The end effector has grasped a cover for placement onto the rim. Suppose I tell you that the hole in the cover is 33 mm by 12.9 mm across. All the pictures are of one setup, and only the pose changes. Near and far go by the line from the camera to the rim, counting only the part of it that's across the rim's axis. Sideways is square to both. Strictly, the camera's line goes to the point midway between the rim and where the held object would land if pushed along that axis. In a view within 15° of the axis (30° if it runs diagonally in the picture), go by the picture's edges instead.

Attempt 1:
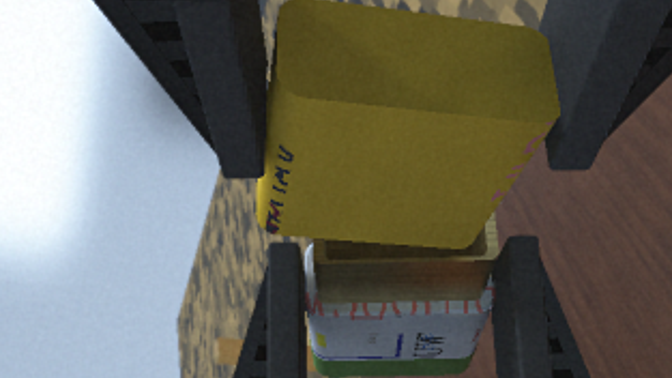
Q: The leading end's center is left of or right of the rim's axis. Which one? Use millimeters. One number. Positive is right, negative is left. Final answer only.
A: -7
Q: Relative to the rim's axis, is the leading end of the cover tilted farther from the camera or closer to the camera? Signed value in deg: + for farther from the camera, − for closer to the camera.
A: -2
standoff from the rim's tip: 10 mm

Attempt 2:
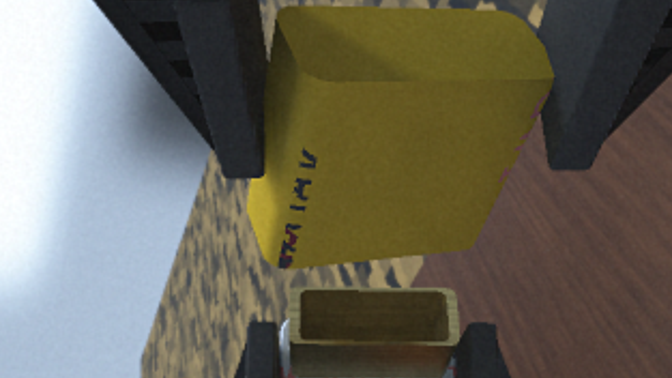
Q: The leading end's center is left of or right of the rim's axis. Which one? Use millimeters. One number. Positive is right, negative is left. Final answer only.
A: -4
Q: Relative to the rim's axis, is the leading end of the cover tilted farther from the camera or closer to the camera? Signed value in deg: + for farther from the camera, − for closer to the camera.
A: -13
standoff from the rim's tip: 28 mm

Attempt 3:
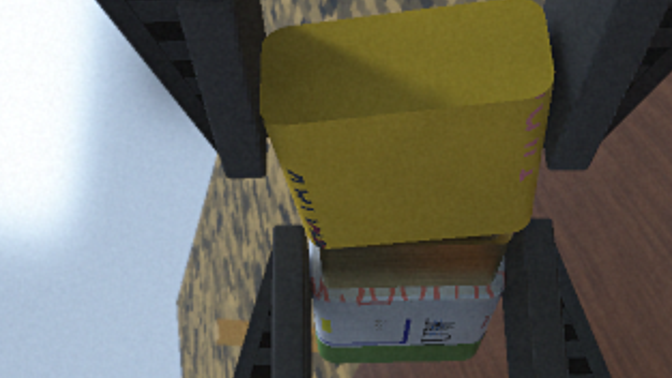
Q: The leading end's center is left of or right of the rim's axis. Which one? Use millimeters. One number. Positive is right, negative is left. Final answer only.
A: 0
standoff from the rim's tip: 5 mm

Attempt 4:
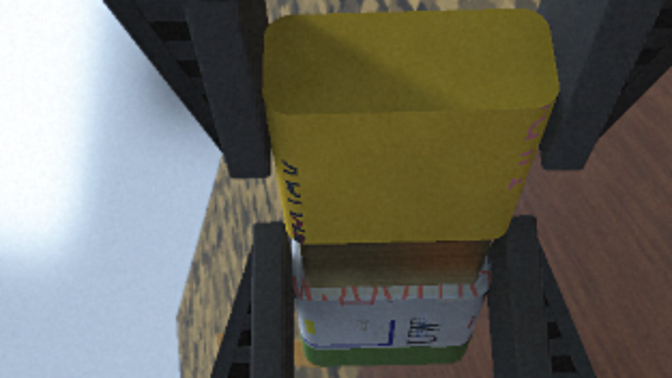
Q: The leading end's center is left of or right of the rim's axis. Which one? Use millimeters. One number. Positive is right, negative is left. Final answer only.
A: 0
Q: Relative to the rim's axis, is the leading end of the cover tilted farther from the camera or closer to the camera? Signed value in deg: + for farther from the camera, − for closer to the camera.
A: 0
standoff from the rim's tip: 3 mm

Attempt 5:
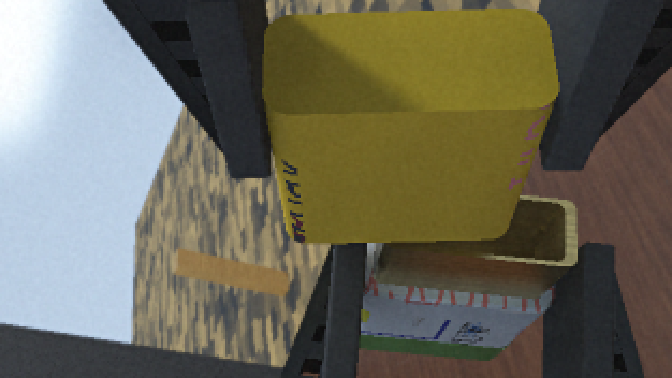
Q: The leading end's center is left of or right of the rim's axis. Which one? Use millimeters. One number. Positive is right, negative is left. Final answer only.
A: -15
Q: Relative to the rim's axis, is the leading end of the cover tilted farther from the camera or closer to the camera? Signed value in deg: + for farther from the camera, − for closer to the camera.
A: -3
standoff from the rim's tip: 2 mm
